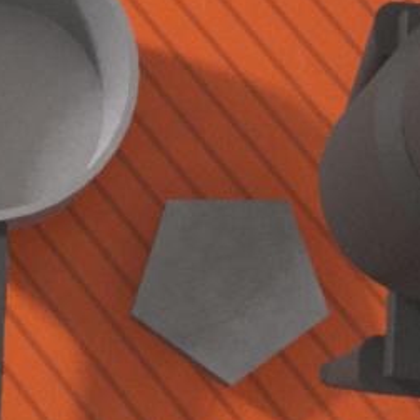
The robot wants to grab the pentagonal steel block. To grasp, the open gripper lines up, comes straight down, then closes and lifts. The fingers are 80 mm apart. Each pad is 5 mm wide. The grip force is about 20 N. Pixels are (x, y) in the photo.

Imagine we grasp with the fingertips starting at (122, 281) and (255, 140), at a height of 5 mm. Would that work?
No.
